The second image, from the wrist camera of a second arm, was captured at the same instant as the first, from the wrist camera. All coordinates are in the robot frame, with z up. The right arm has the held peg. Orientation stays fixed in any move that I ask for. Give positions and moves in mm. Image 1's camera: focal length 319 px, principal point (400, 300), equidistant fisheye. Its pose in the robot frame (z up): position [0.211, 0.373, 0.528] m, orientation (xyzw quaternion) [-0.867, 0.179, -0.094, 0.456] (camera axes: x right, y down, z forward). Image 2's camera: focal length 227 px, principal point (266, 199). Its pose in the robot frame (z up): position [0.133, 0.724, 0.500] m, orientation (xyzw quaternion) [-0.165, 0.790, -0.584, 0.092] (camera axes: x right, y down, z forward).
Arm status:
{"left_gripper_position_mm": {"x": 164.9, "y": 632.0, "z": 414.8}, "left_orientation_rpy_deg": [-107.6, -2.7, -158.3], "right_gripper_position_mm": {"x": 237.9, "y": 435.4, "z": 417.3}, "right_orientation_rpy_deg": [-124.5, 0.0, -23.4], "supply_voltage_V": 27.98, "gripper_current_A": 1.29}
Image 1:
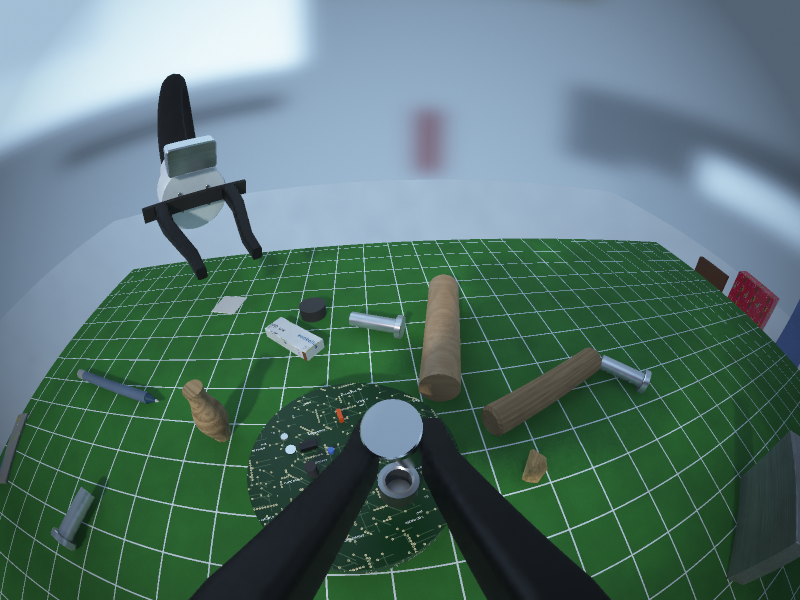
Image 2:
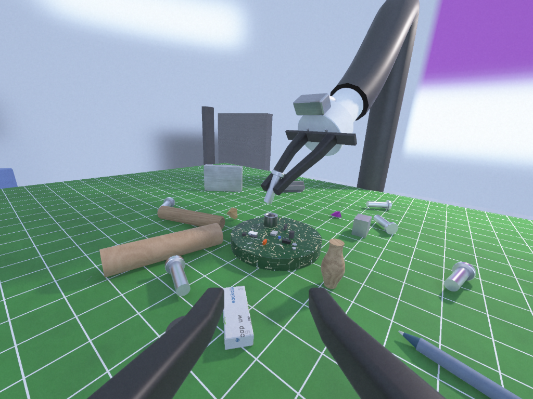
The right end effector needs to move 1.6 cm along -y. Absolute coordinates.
{"x": 237.9, "y": 419.4, "z": 417.3}
